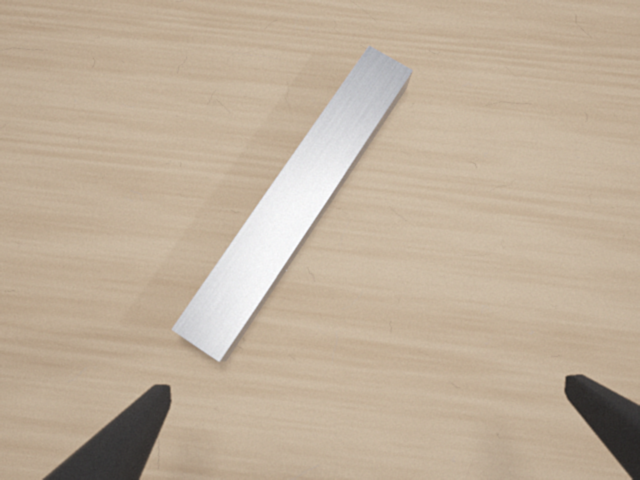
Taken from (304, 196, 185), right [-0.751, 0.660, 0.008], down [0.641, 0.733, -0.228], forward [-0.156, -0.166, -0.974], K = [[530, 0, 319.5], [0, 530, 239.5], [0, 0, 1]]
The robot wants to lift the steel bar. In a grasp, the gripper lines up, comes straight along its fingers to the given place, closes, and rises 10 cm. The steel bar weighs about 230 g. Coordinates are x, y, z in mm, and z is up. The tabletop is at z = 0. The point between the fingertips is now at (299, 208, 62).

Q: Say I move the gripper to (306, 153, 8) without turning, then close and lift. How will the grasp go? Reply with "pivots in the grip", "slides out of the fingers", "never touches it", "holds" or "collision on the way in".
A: pivots in the grip
